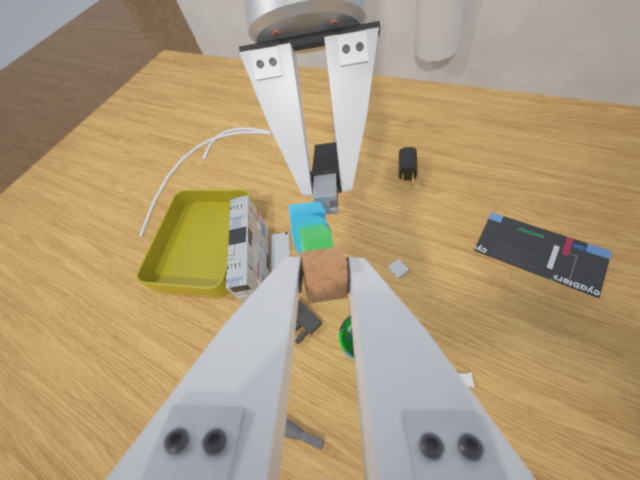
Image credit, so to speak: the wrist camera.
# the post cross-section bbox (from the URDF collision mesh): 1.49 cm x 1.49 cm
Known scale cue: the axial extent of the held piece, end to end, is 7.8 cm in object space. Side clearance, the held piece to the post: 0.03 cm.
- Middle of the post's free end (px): (325, 205)
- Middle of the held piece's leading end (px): (306, 218)
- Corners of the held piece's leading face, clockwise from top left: (288, 204), (321, 201), (323, 231), (291, 234)
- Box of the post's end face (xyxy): [314, 196, 337, 215]
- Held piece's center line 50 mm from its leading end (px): (317, 253)
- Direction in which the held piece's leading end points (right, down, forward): [-0.15, -0.40, 0.90]
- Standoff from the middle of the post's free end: 5 mm
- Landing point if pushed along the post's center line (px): (306, 214)
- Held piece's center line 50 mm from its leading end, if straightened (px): (299, 273)

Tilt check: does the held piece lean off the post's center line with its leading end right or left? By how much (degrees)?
Left, 9 deg

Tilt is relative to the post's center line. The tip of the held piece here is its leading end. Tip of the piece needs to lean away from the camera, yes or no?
No

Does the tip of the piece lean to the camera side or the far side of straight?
It leans to the far side, by 15°.

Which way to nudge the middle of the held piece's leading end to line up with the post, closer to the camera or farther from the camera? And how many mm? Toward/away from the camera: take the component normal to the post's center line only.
Closer, 7 mm

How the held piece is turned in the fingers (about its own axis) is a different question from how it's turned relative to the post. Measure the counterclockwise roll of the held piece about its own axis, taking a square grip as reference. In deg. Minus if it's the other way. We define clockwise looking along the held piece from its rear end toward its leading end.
4

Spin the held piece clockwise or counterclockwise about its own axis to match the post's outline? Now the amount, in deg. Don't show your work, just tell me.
Counterclockwise, 6 deg
